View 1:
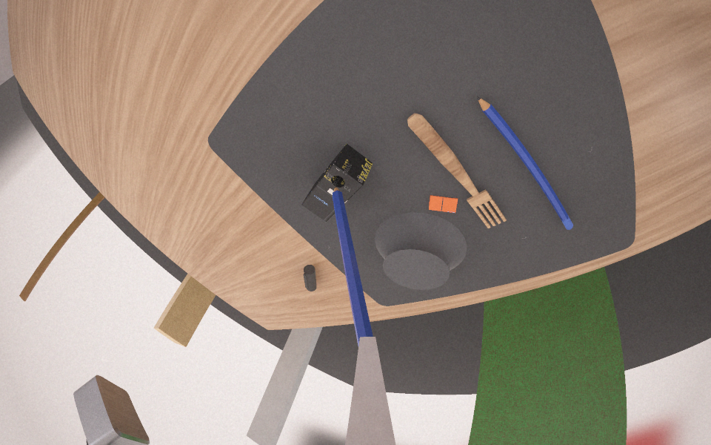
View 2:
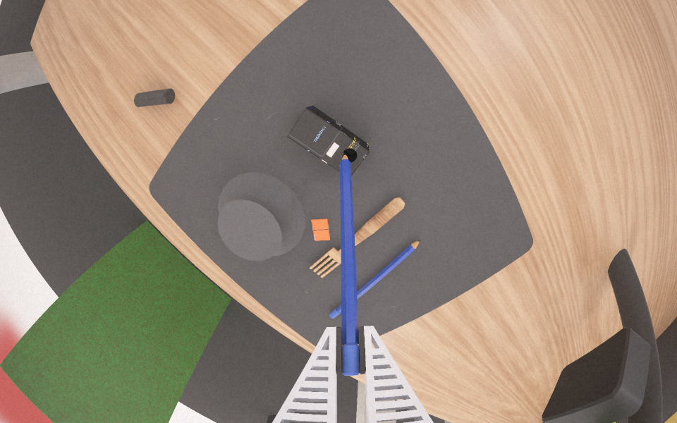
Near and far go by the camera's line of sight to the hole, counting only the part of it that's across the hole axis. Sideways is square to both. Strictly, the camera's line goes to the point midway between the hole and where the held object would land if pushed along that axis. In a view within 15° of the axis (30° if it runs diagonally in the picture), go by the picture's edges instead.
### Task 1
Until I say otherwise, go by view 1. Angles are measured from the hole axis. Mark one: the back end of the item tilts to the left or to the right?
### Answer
right

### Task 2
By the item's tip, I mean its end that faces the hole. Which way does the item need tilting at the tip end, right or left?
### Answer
Right

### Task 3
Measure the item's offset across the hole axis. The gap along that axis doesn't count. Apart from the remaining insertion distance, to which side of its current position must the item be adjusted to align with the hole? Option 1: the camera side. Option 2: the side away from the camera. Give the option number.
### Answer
1

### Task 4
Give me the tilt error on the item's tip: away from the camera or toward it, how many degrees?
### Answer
Away from the camera, 16°

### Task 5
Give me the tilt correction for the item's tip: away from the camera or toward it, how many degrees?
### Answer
Toward the camera, 16°
